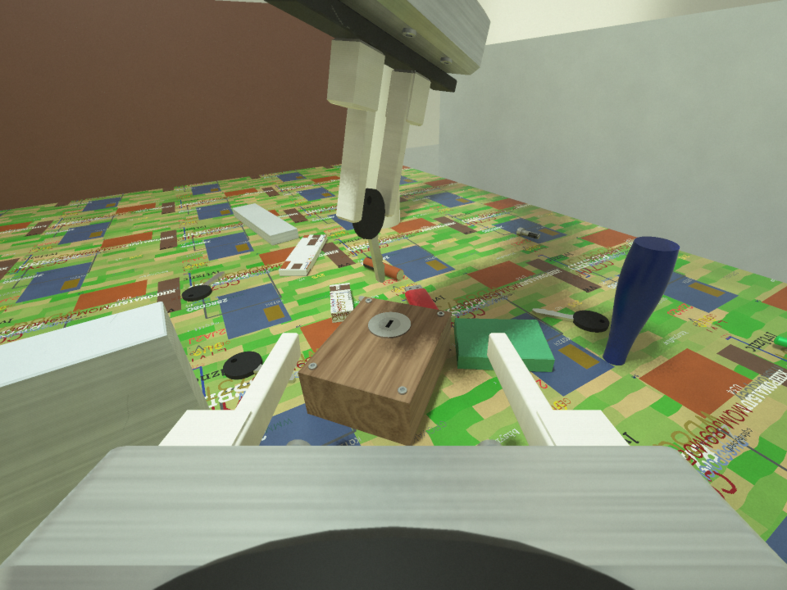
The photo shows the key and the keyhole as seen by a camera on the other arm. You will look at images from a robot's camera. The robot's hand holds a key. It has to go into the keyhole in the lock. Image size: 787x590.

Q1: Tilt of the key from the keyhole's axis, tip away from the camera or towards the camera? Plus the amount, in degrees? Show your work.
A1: Tip at (382, 281)
30 mm back along its center line: (372, 232)
If it were straight, that would be at (378, 228)
The difference has a component of 2.4 px towards the camera
At about 0.72 px/mm, that's 2.4 / 0.72 = 3.3 mm
Its tail end leans asin(3.3 / 30) = 6° that way, so its tip points away from the camera
Answer: away, 6 degrees

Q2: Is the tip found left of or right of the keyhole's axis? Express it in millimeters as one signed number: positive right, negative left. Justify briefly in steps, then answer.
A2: Tip at (382, 281), keyhole at (389, 323)
Gap along the axis ≈ 29.7 mm
Pushed straight in, it lands at (384, 325)
Its miss has a component of 4.7 px left
Scale that way ≈ 1.7 px/mm
Offset = 4.7 / 1.7 = 2.8 mm
Answer: -2.8

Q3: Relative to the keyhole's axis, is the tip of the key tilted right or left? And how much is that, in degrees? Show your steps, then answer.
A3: Tip at (382, 281)
30 mm back along its center line: (372, 232)
If it were straight, that would be at (378, 228)
The difference has a component of 6.4 px left
At about 2.02 px/mm, that's 6.4 / 2.02 = 3.2 mm
Its tail end leans asin(3.2 / 30) = 6° that way, so its tip points right
Answer: right, 6 degrees

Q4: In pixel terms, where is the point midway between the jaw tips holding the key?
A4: (367, 217)

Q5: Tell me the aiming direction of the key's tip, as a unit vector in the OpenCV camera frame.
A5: [0.14, 0.79, 0.60]

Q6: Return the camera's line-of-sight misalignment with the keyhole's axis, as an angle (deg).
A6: 54 degrees

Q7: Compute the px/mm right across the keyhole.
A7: 1.7

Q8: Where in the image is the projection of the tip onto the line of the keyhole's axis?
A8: (387, 279)
